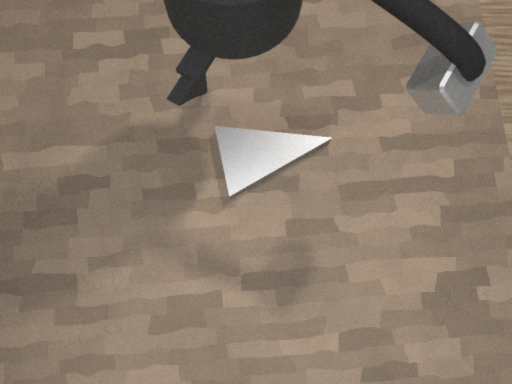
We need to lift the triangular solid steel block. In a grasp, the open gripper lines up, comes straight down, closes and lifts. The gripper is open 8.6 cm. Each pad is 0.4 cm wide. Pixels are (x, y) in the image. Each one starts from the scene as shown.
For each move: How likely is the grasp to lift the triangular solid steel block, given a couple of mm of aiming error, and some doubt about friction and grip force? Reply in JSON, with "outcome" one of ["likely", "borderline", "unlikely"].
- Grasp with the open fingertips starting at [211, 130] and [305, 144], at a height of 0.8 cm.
{"outcome": "unlikely"}
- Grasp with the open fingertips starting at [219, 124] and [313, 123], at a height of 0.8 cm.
{"outcome": "unlikely"}
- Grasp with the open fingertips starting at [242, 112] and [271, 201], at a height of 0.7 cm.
{"outcome": "likely"}
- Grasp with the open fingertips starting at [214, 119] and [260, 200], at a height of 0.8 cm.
{"outcome": "borderline"}
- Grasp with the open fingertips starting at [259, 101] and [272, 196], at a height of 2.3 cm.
{"outcome": "unlikely"}
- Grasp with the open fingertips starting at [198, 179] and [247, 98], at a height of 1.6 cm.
{"outcome": "unlikely"}
